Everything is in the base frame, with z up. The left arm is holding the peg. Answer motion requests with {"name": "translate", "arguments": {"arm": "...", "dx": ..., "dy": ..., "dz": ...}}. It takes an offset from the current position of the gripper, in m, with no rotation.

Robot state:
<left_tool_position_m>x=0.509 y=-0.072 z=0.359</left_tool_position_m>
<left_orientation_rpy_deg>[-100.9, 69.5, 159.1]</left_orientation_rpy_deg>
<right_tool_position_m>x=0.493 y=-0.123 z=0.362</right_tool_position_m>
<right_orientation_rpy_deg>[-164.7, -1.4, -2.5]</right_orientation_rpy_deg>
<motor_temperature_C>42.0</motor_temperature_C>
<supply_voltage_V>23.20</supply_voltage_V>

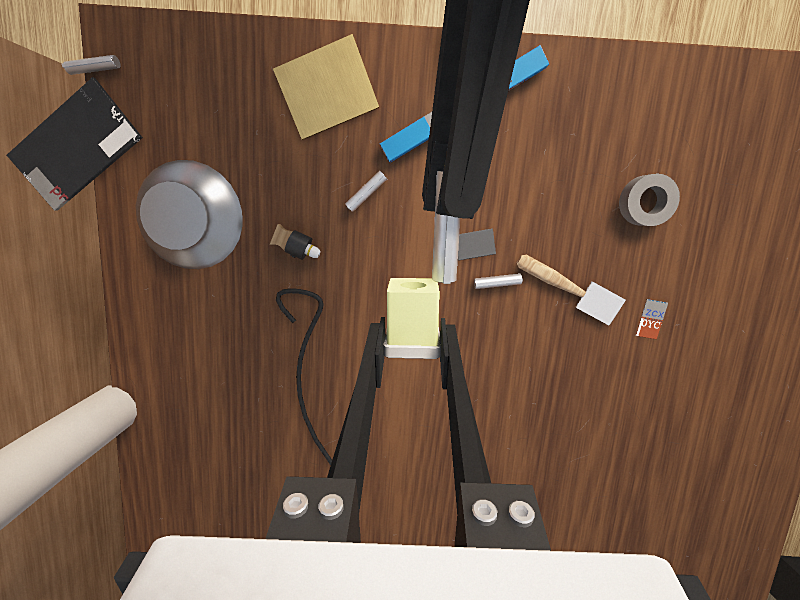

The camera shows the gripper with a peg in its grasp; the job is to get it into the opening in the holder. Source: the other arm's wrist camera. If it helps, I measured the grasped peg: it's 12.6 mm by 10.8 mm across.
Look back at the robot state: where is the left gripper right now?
x=0.509 y=-0.072 z=0.359

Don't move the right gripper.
{"name": "translate", "arguments": {"arm": "right", "dx": 0.000, "dy": 0.000, "dz": 0.000}}
